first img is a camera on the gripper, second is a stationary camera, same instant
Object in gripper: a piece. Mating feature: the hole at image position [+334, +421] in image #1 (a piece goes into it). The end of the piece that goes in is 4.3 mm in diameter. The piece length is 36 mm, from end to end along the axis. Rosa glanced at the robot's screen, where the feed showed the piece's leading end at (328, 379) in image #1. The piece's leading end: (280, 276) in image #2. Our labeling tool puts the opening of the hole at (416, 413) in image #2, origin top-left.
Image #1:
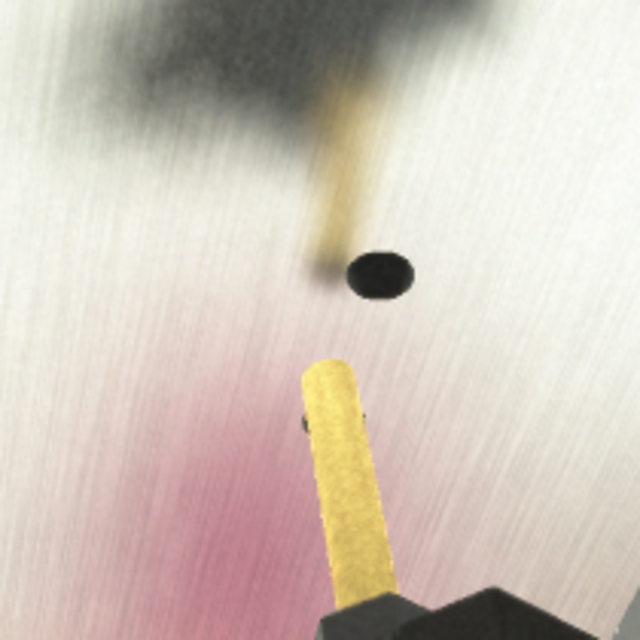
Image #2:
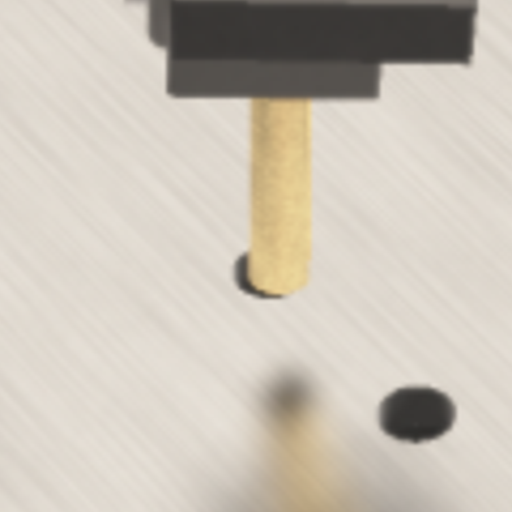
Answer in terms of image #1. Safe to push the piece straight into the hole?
Not yet. Swing the piece's rear end 8.2° left and 4.0° away from the camera, pivoting on its tip. Move the piece 0.5 mm right and 12.4 mm away from the camera. Then guide it straight in.
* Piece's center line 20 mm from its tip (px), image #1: (367, 601)
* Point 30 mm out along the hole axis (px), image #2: (401, 96)
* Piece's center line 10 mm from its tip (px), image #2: (280, 159)
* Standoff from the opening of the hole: 5.9 mm
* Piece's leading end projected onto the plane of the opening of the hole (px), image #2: (284, 336)
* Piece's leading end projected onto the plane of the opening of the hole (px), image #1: (328, 322)

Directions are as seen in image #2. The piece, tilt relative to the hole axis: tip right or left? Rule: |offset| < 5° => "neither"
neither

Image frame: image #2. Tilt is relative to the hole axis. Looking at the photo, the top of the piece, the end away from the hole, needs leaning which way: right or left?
left

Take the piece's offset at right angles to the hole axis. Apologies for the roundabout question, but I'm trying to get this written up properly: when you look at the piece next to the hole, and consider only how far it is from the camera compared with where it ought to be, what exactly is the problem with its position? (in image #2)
It's too far from the camera

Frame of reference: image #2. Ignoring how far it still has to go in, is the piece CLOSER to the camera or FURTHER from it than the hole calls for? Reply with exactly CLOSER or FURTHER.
FURTHER
